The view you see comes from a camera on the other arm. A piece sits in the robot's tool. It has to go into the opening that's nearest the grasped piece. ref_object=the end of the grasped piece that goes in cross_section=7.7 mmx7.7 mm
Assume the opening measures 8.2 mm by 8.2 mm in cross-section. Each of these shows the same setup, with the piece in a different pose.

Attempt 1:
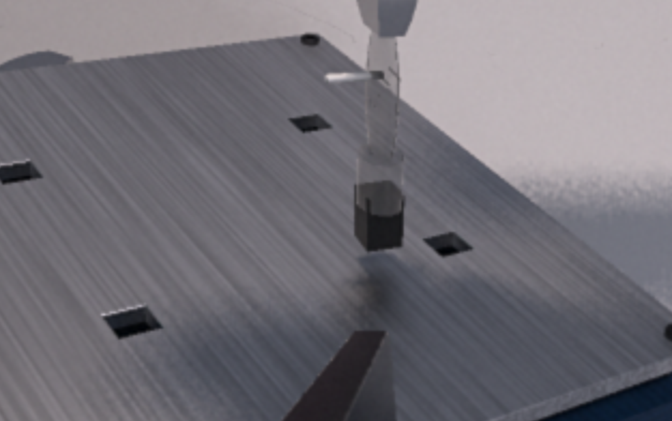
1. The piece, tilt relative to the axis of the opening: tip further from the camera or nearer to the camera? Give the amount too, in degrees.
Nearer, 4°
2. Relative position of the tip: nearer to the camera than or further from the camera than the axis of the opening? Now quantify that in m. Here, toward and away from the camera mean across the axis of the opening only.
Nearer, 0.0105 m
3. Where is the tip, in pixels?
(378, 241)
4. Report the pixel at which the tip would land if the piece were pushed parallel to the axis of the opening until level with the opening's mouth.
(376, 262)
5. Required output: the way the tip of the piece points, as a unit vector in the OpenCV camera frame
[-0.11, 0.87, 0.47]

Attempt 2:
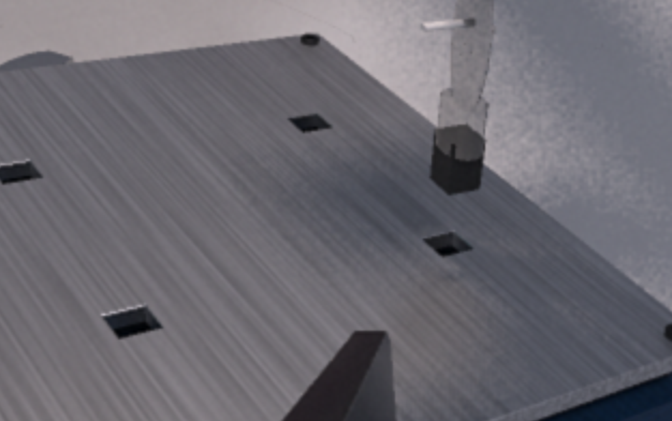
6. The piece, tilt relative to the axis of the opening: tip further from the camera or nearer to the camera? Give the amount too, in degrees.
0°
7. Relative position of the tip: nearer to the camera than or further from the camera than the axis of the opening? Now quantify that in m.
Further, 0.0001 m
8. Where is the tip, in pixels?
(454, 184)
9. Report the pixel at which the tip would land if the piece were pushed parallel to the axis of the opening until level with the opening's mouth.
(447, 243)
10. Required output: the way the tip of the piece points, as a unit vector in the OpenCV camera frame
[-0.16, 0.84, 0.52]

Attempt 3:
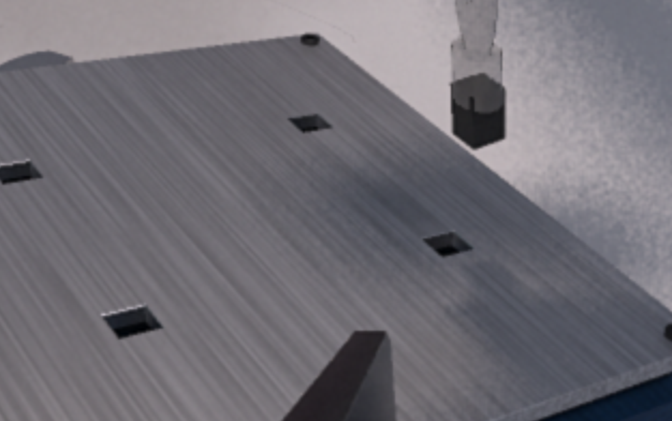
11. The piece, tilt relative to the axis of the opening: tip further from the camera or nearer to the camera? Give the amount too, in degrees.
Further, 5°
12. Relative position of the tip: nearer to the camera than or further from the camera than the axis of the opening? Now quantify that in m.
Nearer, 0.0056 m
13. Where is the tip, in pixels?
(478, 137)
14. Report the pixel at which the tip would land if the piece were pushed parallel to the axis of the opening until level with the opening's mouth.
(463, 259)
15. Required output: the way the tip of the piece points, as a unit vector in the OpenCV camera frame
[-0.04, 0.80, 0.60]

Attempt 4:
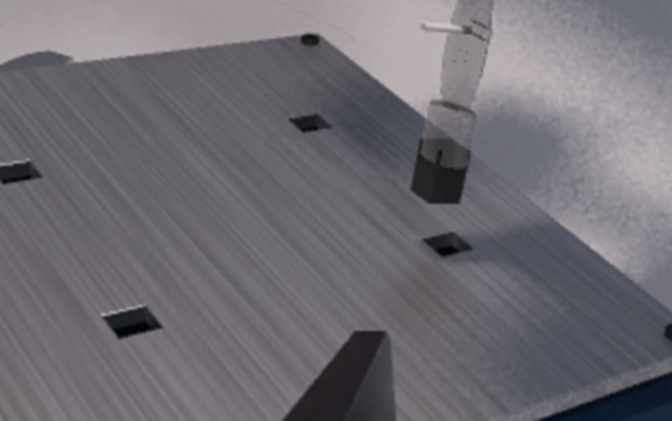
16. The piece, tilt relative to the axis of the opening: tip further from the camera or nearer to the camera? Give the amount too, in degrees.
Nearer, 10°
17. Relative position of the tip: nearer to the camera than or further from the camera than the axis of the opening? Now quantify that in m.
Nearer, 0.0001 m
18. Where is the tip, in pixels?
(434, 197)
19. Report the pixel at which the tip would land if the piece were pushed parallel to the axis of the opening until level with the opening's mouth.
(430, 241)
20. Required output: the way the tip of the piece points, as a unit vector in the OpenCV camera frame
[-0.24, 0.91, 0.35]

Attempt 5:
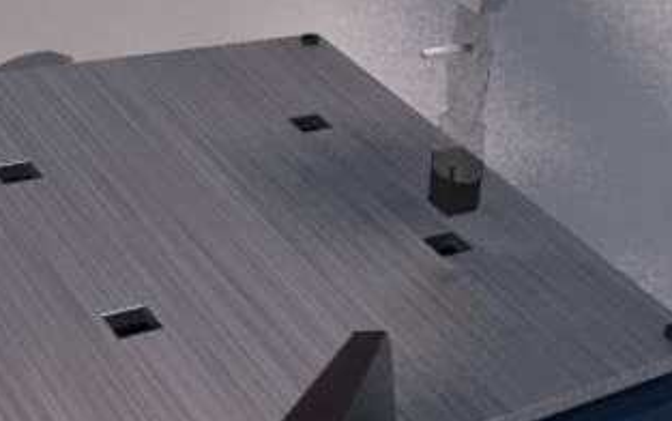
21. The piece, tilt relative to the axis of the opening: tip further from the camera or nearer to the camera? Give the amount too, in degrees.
0°
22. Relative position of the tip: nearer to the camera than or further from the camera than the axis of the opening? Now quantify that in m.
0.0000 m
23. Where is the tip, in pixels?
(452, 206)
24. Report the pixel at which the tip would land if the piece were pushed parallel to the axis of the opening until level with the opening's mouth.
(448, 243)
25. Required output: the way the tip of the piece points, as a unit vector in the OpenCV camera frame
[-0.16, 0.84, 0.52]

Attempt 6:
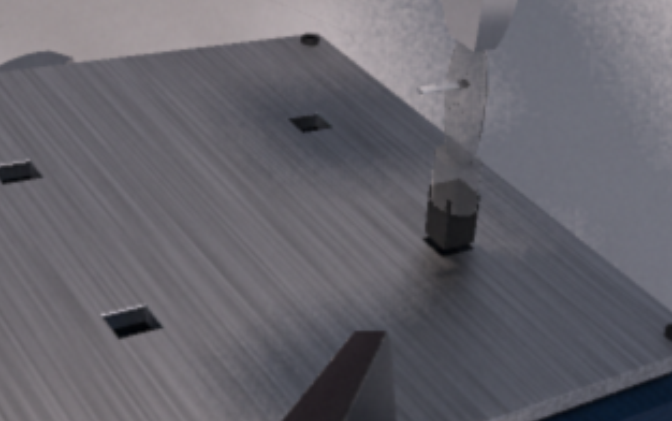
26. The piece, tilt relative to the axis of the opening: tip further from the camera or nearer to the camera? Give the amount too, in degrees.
0°
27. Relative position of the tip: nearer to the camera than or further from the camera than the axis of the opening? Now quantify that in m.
Nearer, 0.0002 m
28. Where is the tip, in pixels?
(449, 237)
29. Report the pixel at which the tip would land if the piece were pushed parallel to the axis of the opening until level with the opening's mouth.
(448, 244)
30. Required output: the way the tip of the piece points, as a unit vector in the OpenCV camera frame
[-0.16, 0.84, 0.52]

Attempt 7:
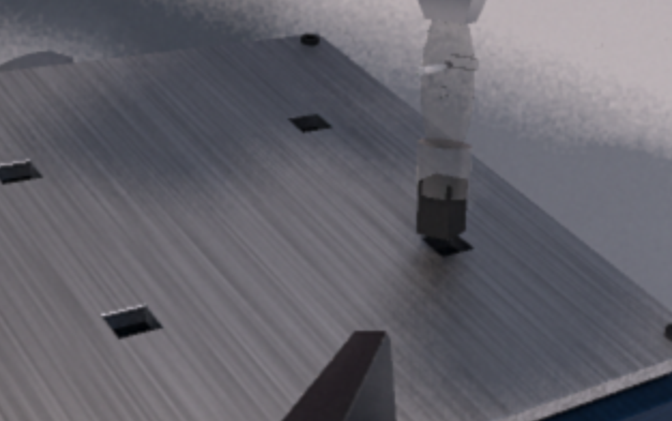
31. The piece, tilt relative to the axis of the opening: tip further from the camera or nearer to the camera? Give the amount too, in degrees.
Nearer, 13°
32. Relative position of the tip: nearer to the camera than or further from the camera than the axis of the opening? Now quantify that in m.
Nearer, 0.0005 m
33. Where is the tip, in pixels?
(440, 233)
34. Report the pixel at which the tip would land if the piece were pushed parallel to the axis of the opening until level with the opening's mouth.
(439, 243)
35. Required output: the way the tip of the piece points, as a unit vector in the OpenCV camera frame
[-0.08, 0.94, 0.32]

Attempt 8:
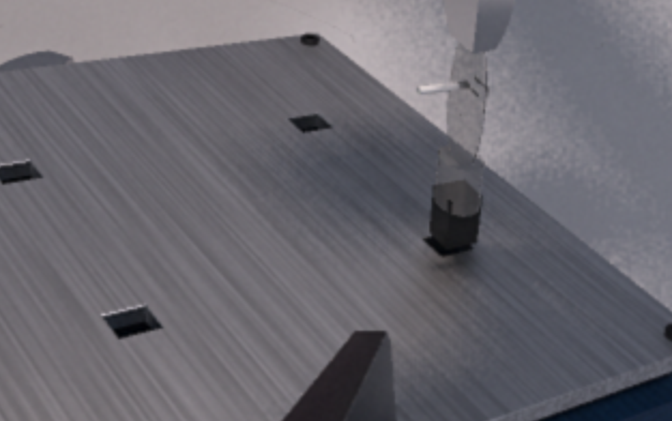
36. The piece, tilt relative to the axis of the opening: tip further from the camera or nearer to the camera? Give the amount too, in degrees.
0°
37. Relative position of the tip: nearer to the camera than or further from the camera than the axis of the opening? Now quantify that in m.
Further, 0.0013 m
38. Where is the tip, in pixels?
(453, 238)
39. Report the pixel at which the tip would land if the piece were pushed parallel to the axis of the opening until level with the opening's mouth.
(452, 241)
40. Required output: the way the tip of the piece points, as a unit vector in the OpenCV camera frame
[-0.15, 0.84, 0.52]
